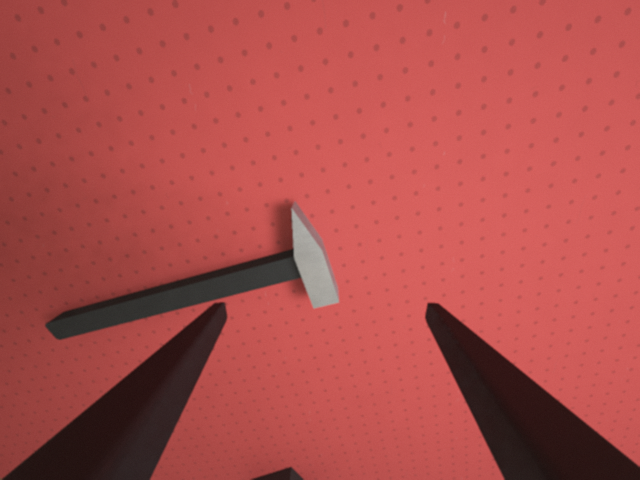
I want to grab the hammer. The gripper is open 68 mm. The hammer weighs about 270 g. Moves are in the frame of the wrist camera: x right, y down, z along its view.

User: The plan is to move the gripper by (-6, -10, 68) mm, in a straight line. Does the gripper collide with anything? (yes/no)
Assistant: no

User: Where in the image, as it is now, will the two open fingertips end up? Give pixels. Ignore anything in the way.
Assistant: (256, 263) and (369, 263)
